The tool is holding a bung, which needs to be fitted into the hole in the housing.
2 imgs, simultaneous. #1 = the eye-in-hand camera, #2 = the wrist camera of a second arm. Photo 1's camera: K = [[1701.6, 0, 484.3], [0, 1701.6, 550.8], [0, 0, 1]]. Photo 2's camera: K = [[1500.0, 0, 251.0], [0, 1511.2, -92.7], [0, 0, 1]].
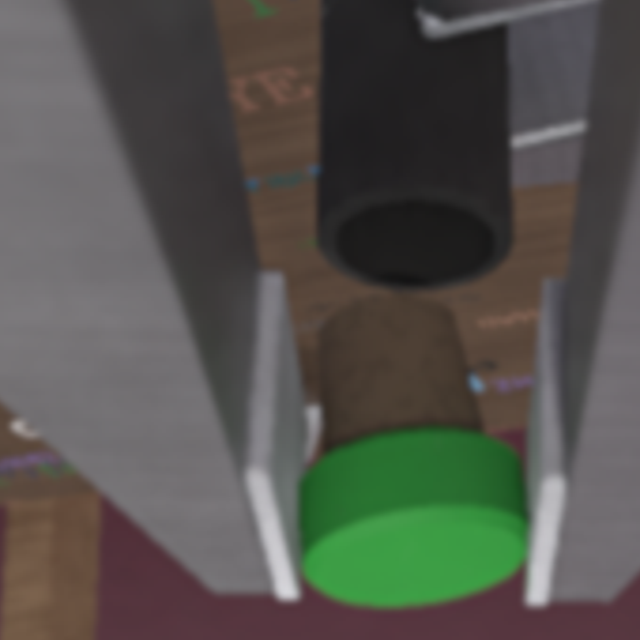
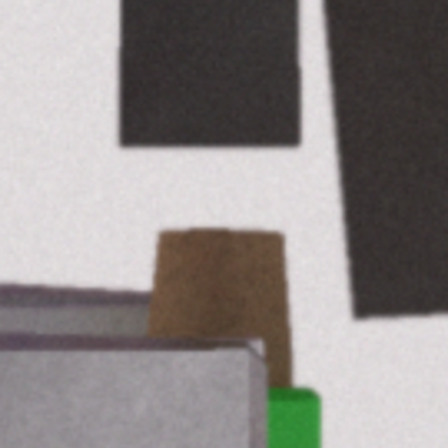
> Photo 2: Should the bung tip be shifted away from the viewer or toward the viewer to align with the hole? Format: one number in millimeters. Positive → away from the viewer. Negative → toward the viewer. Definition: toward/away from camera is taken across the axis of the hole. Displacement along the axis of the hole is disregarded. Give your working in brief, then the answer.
Photo 2: leading end at [221, 232], hole at [209, 149]
Photo 1: leading end at [387, 330], hole at [415, 244]
Let g be the gap along the axis, d the offset away from photo 2's camera, and s the offset to the right in photo 2
s ≈ 1.2 mm
In photo 2 it looks 8.3 mm out along the axis: 1.0 g = 8.3
In photo 1 it looks -2.6 mm across the axis (right is positive): -1.0 d + 0.05 s = -2.6
Solving: g = 8.3 mm, d = 2.7 mm
Answer: -2.7
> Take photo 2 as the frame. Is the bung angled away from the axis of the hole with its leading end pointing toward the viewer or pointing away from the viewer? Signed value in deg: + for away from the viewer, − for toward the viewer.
+7
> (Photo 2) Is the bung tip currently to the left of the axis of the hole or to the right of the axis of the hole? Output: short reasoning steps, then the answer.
Leading end at [221, 232], hole at [209, 149]
Gap along the axis ≈ 8.3 mm
Pushed straight in, it lands at [221, 149]
Its miss has a component of 12.0 px to the right
Scale that way ≈ 9.95 px/mm
Offset = 12.0 / 9.95 = 1.2 mm
Answer: right
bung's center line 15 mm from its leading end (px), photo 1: [408, 478]
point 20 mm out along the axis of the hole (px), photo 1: [416, 441]
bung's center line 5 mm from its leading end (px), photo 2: [220, 284]
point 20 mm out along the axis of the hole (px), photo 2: [208, 358]
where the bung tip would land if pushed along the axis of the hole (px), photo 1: [387, 252]
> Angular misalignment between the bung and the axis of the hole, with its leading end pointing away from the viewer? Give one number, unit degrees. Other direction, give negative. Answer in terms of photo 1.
+1
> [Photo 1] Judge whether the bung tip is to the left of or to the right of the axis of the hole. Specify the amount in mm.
2.6 mm left
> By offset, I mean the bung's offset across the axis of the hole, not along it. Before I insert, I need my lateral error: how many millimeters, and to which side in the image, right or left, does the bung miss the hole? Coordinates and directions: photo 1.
2.6 mm, left
